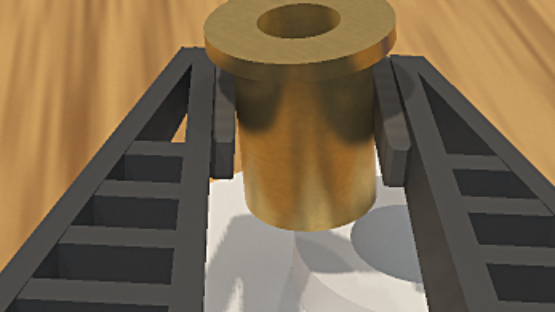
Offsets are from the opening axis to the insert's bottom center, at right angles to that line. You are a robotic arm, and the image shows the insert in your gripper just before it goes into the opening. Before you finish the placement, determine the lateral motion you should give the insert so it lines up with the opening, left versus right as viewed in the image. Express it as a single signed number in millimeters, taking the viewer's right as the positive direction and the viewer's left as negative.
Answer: +11.9 mm
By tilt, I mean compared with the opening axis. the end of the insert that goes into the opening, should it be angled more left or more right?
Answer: left
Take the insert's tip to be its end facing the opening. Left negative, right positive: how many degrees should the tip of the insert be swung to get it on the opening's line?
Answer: -7°
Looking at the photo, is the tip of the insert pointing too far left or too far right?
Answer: It's pointing too far right.
